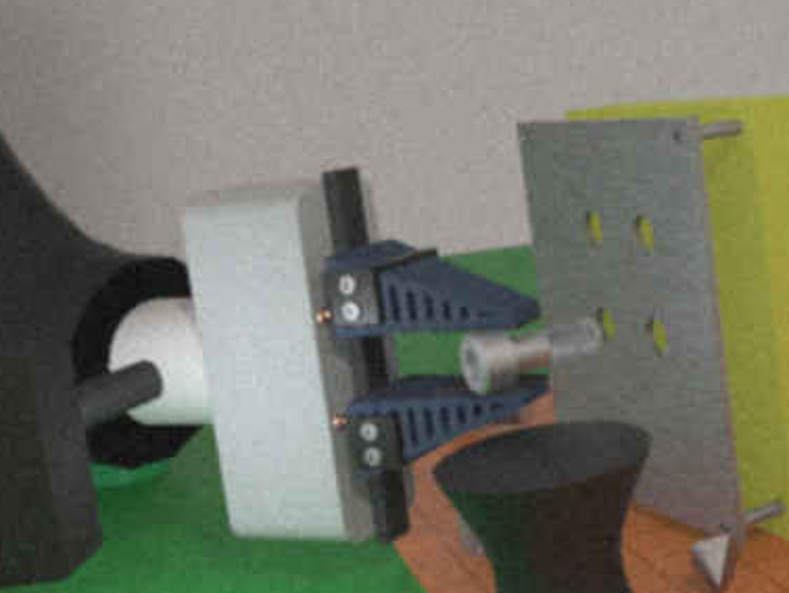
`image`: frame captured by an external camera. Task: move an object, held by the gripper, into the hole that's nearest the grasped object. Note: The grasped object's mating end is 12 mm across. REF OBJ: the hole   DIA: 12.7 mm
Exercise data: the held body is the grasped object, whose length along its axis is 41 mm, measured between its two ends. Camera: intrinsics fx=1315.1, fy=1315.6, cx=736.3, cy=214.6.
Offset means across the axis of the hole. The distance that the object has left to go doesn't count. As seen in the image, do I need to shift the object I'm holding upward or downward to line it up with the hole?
downward

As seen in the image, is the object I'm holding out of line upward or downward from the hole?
upward
